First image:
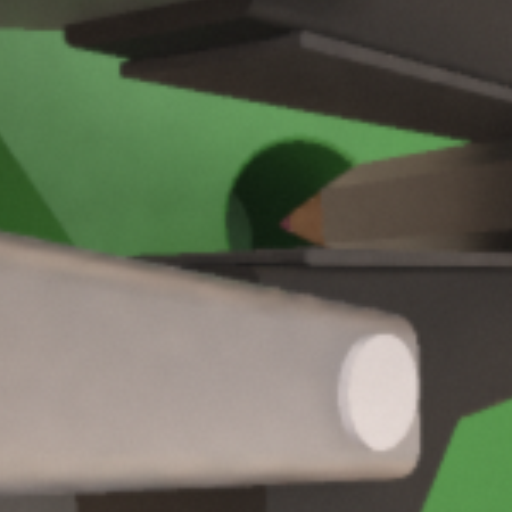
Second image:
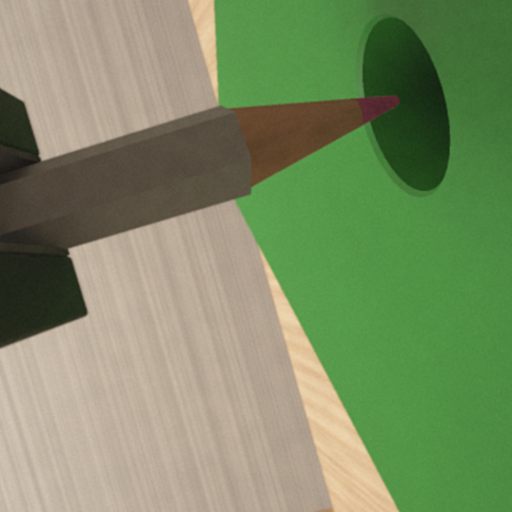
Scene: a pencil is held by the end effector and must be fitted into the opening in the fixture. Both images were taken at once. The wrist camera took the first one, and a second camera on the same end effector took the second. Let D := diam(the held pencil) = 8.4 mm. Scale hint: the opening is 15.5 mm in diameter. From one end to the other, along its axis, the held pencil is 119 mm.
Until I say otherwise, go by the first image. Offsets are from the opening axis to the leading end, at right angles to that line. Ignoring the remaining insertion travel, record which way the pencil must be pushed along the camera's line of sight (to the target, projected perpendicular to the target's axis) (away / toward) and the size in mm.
Away, 2.6 mm
